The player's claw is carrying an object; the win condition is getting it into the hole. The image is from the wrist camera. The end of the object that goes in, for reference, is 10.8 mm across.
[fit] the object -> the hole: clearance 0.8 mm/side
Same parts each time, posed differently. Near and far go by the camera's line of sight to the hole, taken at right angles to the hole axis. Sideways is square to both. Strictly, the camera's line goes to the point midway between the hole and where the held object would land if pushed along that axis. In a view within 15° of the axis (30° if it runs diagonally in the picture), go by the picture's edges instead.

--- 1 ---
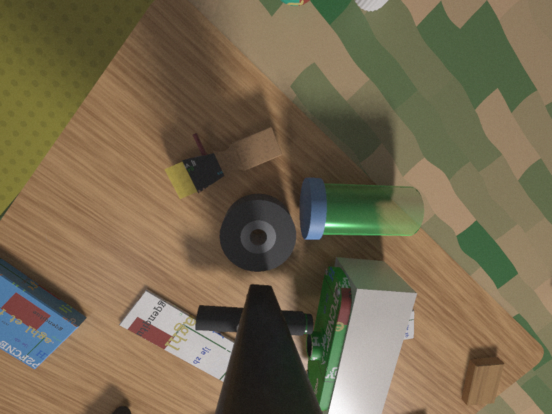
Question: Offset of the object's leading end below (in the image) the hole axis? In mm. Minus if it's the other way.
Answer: -11.0
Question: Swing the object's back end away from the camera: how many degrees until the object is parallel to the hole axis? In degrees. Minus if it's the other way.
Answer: 0
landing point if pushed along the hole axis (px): (312, 323)

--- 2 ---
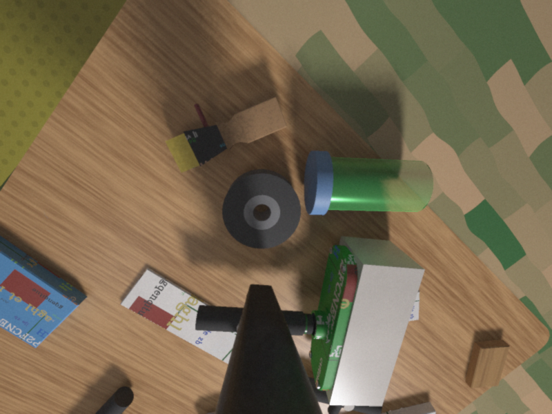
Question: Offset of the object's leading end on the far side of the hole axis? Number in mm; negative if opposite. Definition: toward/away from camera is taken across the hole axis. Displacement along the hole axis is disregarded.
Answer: 0.0
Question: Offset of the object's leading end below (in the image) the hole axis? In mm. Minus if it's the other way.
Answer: 0.0
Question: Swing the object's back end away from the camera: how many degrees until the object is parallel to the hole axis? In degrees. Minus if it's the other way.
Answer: 0
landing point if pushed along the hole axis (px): (313, 323)

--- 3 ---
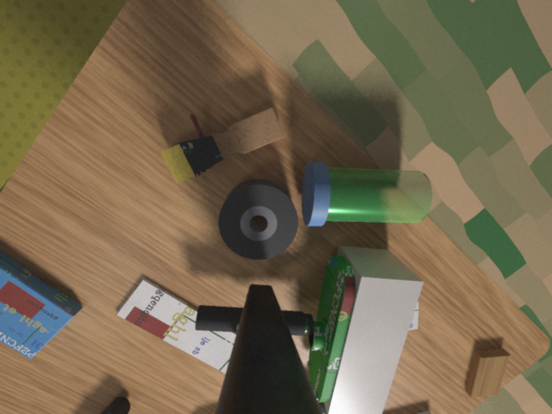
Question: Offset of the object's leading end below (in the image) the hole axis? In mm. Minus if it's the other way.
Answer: -5.8
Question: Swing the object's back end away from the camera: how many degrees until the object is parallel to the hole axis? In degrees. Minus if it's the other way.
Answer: 0
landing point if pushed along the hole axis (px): (311, 323)

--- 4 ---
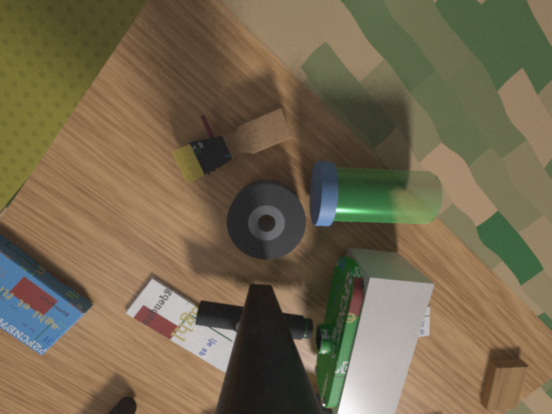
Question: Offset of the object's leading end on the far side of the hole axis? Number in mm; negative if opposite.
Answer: +1.6
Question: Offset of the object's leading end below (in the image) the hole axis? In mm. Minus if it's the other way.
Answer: -4.3
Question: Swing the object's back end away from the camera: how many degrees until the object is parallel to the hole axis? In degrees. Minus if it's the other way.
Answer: +2
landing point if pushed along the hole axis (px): (317, 329)

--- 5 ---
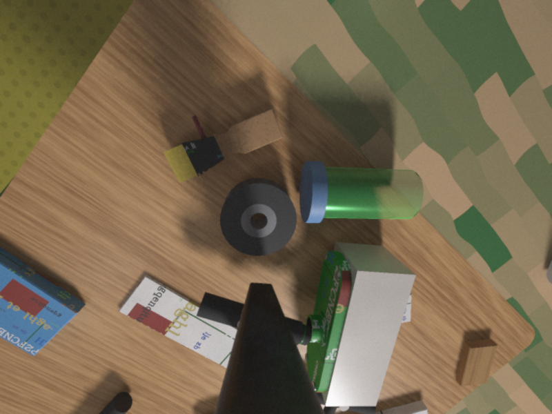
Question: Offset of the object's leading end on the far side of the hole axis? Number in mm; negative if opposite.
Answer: -0.9
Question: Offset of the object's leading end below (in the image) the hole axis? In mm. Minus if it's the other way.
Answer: +4.1
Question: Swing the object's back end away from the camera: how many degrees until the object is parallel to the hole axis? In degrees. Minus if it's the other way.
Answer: +9
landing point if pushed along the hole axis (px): (309, 335)

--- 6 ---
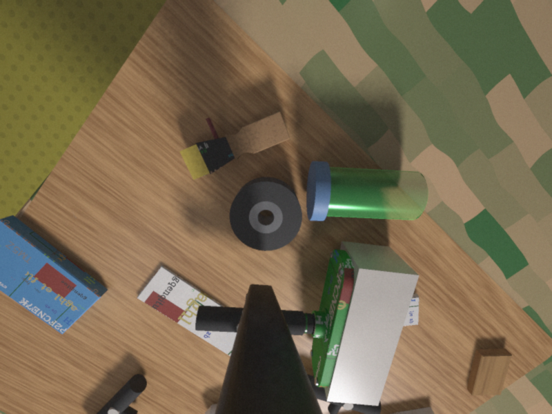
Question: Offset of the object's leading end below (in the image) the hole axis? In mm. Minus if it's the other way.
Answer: +0.1
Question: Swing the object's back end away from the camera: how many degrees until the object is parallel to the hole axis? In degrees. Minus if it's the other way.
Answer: +1
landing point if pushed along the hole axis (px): (316, 324)

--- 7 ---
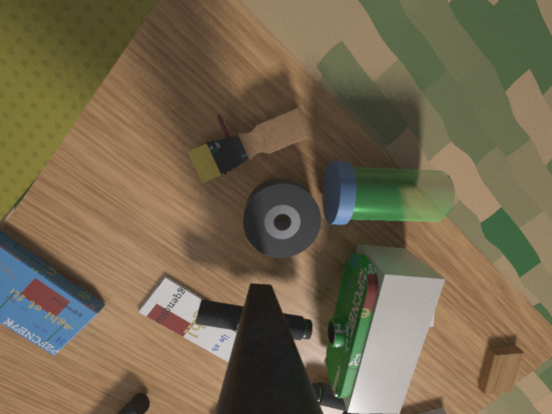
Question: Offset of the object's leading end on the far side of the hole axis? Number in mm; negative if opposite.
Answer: +1.4
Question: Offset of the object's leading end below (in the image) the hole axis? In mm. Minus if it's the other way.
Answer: -0.8
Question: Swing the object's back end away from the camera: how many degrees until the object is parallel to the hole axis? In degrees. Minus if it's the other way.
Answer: +5
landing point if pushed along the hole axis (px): (330, 330)
